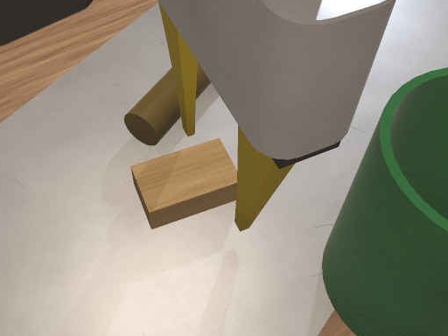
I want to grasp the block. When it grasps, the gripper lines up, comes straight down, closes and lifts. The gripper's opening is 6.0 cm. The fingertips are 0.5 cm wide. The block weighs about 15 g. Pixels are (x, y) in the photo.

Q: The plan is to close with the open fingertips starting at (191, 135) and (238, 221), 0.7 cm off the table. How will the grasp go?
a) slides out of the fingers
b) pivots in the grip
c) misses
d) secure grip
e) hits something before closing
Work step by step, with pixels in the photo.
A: Way in: clear.
The fingers overlap it by 1.0 cm from their tips.
Width at the pads: 2.9 cm
Once gripped, the pads press on it head-on.
Weight: about 15 g
Center of mass: (186, 182), 1.5 cm horizontally from the middle of where it's gripped
The pads can hold that.
Answer: d
